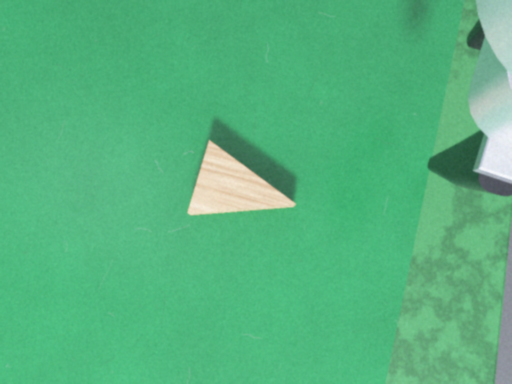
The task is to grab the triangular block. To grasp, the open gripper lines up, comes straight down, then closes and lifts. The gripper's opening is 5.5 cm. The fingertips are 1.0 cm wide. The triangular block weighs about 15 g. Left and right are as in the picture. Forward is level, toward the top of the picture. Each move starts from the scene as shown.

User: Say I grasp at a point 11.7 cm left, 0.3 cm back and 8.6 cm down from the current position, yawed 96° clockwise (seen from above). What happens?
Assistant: A finger catches its edge, and pushes it aside.

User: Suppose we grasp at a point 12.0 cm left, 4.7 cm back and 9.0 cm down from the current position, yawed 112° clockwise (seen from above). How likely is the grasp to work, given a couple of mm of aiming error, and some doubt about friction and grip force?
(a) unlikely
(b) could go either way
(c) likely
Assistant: b

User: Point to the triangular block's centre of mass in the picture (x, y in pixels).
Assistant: (231, 187)
